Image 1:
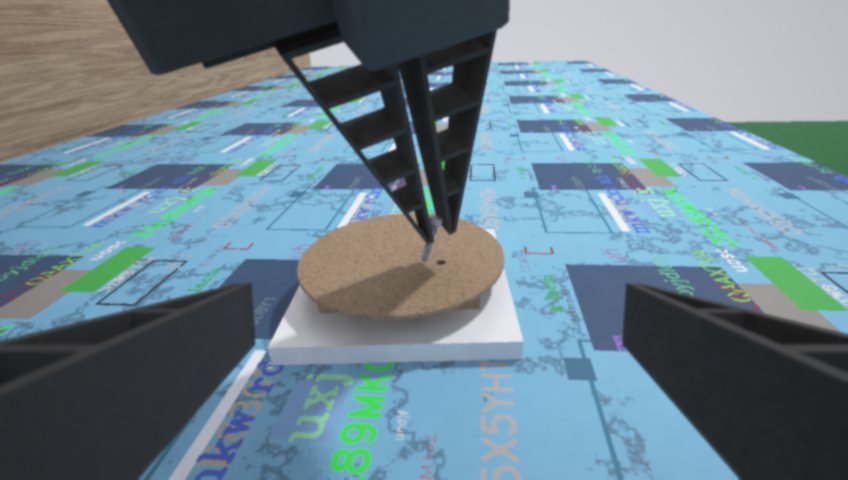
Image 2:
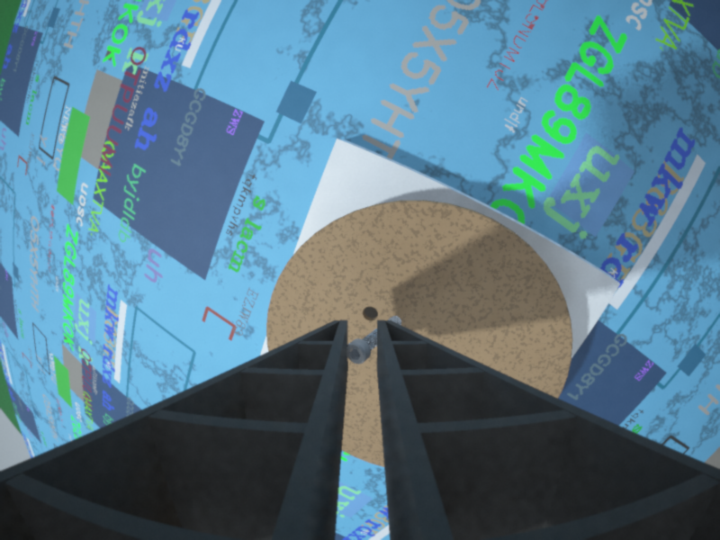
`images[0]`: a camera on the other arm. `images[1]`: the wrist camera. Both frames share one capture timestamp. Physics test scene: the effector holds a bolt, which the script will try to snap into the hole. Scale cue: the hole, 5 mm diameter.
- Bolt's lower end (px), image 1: (424, 260)
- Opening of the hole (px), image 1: (440, 262)
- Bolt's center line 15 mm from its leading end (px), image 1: (432, 233)
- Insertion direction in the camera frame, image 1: [0.03, 0.89, 0.45]
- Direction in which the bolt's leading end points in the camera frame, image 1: [-0.27, 0.91, 0.32]
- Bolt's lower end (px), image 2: (396, 321)
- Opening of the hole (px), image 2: (370, 313)
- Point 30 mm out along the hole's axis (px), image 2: (344, 362)
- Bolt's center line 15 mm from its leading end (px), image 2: (370, 341)
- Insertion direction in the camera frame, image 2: [0.23, -0.32, 0.92]
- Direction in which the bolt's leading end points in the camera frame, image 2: [0.53, -0.28, 0.80]
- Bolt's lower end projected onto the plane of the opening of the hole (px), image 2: (397, 317)
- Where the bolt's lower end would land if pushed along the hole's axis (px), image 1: (424, 265)
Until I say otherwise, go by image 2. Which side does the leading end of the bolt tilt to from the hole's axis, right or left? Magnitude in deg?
18° right
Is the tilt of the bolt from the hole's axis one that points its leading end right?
Yes
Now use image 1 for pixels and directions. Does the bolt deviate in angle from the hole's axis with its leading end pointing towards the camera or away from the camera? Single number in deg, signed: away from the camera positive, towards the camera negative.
-7
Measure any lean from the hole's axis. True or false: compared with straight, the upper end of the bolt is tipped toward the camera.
False
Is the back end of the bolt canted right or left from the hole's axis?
Right
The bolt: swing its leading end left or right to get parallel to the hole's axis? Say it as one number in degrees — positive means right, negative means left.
18
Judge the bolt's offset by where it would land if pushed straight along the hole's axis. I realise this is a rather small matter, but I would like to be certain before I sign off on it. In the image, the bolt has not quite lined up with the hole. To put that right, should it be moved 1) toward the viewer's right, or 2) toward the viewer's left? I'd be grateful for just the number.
1
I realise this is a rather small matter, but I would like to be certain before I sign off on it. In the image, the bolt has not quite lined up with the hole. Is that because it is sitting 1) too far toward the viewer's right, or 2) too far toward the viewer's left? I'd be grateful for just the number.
2
